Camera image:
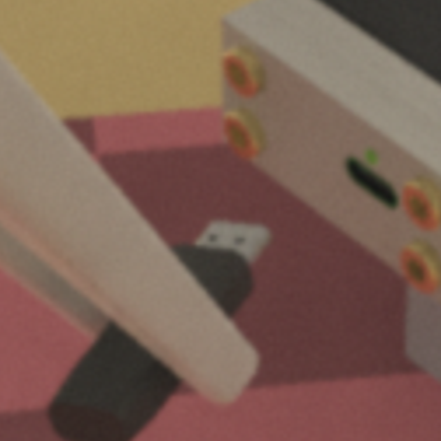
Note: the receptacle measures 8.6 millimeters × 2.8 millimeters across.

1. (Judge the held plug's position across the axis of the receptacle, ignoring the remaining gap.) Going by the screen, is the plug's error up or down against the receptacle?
The error is up on the screen.

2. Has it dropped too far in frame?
No

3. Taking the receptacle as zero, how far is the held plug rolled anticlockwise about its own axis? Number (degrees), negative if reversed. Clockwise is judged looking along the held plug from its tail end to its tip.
15.6

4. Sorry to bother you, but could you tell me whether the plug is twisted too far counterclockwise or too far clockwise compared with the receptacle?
Counterclockwise

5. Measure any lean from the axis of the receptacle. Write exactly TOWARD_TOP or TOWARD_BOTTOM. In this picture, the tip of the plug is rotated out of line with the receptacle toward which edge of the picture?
TOWARD_TOP

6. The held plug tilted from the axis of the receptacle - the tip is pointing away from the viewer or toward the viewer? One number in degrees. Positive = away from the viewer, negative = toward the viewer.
14.8

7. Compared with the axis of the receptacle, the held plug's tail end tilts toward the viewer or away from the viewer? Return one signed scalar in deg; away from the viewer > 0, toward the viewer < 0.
-14.8
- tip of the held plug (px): (241,231)
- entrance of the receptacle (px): (371,182)
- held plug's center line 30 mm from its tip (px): (114,391)
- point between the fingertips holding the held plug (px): (182,354)
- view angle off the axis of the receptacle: 58.8 degrees
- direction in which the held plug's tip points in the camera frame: [0.41, -0.53, 0.74]
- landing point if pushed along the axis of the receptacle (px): (361,163)
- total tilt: 22.2 degrees
